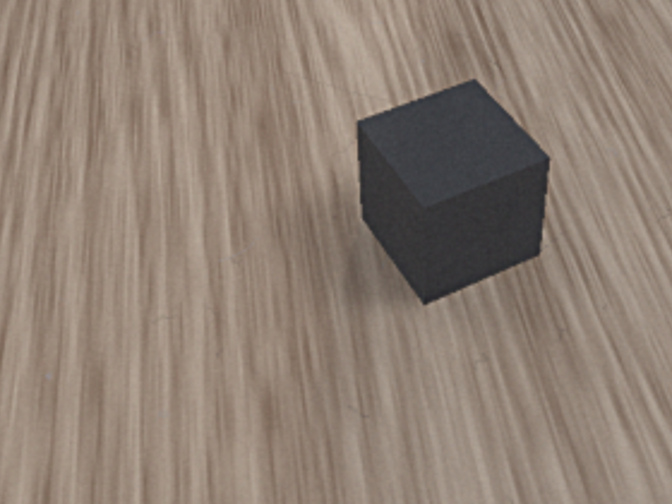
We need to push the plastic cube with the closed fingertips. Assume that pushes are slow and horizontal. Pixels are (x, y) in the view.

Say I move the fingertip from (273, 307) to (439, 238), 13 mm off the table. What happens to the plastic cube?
It slides, and turns counterclockwise by about 20° (seen from above).
